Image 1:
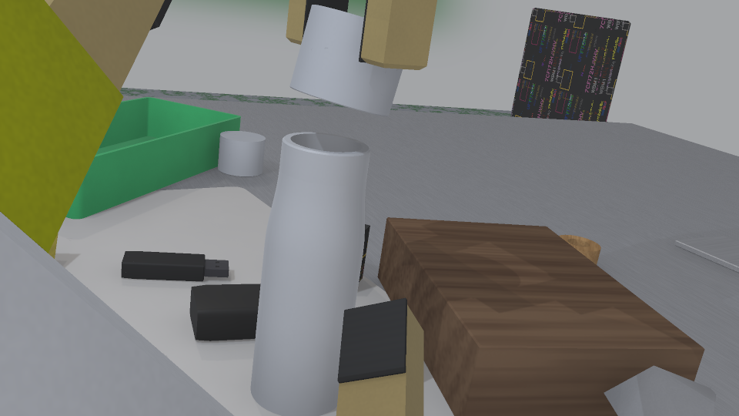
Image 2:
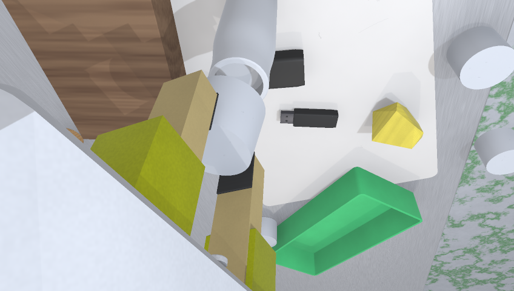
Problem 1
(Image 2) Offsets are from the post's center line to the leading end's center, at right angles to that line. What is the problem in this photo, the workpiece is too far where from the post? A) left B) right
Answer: A
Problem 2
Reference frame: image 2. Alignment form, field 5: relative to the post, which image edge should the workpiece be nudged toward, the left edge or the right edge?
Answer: Right edge
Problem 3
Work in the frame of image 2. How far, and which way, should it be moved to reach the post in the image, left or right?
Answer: 2 mm right
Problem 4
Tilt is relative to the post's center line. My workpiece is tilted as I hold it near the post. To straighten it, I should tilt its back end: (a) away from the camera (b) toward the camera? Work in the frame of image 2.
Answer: b
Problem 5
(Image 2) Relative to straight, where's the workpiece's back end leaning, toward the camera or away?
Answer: It's leaning away from the camera.
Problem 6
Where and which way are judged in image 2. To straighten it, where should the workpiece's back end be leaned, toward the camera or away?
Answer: It should be leaned toward the camera.
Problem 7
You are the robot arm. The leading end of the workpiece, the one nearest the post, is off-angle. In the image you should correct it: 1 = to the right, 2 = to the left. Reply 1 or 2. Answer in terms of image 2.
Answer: 2
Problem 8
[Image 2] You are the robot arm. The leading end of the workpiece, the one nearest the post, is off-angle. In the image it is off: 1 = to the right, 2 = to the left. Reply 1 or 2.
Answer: 1
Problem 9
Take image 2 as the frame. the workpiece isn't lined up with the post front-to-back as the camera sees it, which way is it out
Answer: back, away from the camera
